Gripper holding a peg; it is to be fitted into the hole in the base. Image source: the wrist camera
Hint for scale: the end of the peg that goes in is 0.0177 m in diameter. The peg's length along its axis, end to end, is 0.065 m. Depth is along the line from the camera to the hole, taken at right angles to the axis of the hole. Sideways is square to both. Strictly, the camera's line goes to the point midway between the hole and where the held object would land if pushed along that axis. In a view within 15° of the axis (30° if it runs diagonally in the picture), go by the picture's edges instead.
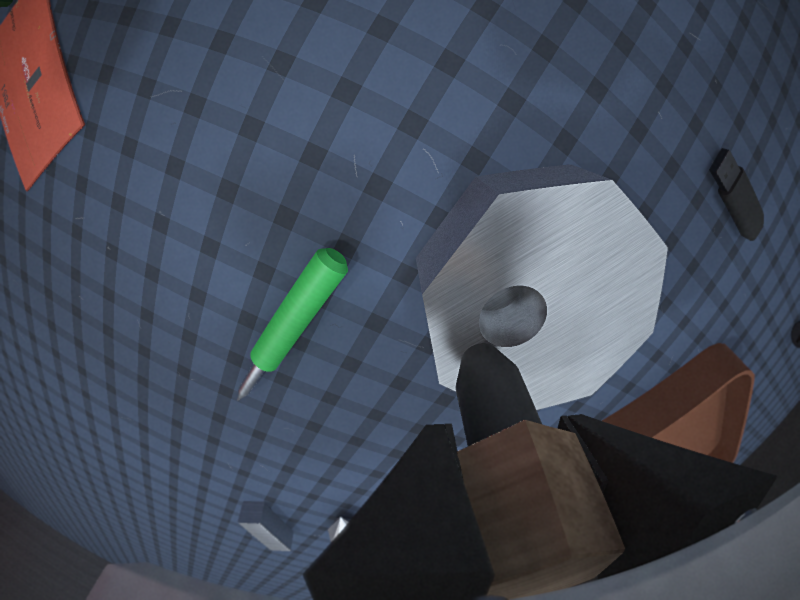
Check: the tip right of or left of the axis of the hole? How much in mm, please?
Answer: 13.2 mm left
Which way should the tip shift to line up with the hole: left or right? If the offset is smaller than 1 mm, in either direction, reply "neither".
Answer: Right
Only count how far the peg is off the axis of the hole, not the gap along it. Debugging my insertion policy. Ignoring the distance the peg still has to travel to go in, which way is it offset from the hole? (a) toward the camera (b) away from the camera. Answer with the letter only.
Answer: b
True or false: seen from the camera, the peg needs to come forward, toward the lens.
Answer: True
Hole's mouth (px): (513, 317)
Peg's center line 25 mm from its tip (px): (501, 424)
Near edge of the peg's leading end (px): (473, 345)
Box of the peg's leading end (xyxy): [461, 343, 498, 373]
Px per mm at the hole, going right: 3.6
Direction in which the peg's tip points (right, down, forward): [-0.03, -0.49, 0.87]
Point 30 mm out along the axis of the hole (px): (553, 394)
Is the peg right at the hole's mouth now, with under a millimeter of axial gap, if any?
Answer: Yes
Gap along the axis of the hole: 0.2 mm
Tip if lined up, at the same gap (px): (514, 318)
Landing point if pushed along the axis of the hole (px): (480, 358)
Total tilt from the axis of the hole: 0 deg
